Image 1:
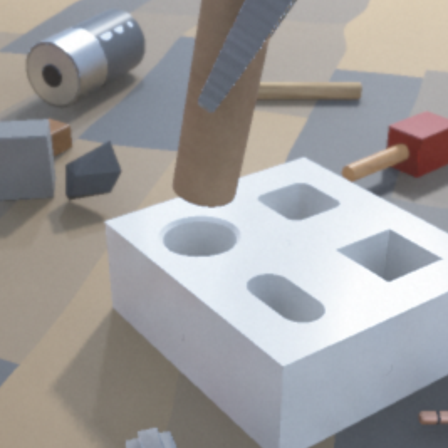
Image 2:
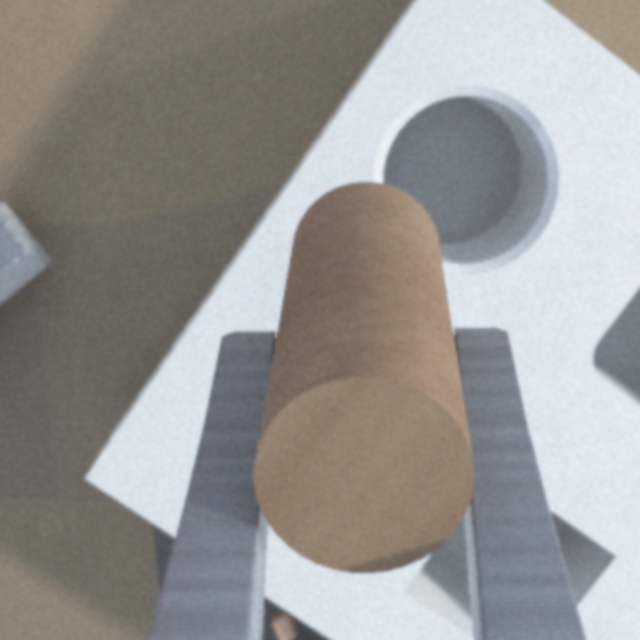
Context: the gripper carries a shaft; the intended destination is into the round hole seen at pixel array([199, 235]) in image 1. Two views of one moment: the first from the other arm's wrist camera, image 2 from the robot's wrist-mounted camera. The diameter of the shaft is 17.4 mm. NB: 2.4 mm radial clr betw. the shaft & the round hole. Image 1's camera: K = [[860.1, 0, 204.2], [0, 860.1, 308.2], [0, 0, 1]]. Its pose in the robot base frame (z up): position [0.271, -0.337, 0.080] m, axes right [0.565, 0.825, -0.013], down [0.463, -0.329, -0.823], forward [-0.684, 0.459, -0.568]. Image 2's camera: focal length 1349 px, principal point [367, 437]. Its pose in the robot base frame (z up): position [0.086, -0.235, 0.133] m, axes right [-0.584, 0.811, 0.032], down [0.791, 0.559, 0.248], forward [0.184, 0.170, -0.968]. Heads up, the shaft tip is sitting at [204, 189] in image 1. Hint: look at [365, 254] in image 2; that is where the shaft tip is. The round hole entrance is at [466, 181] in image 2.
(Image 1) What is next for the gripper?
Swing the shaft's rear end 9.7° left and 5.7° away from the camera, pivoting on its tip. Shift the shaft 15.6 mm away from the camera. Then guide it straight in.
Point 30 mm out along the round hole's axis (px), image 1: [197, 142]
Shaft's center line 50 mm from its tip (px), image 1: [238, 7]
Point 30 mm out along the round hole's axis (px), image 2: [494, 199]
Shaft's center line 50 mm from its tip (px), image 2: [364, 438]
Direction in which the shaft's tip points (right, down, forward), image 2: [0.00, -0.43, 0.90]
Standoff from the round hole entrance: 23.1 mm
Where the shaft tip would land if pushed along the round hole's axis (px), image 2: [360, 234]
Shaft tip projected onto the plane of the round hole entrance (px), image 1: [205, 262]

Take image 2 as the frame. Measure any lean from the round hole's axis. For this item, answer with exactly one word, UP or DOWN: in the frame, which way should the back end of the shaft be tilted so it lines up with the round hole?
UP

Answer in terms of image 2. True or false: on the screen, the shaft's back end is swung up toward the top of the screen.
False
